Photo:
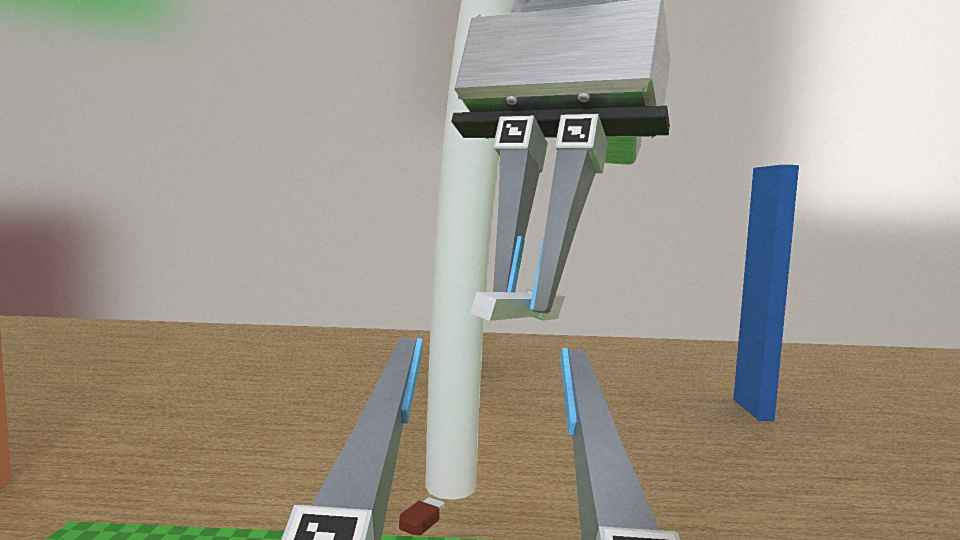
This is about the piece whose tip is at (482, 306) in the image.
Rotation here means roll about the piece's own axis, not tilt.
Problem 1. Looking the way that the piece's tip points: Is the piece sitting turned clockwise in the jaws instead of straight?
No
